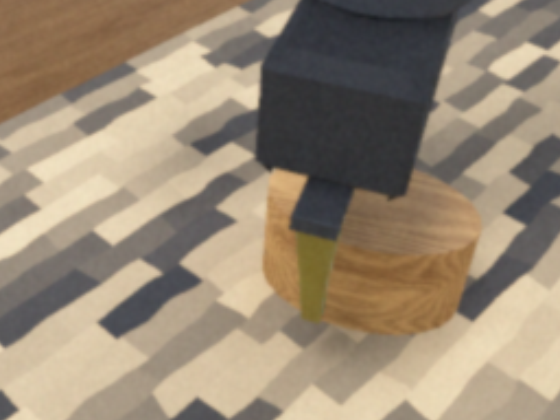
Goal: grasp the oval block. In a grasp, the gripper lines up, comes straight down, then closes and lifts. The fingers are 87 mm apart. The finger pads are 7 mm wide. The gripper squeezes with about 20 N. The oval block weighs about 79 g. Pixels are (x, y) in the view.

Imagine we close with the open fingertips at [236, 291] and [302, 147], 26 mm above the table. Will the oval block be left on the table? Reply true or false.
true
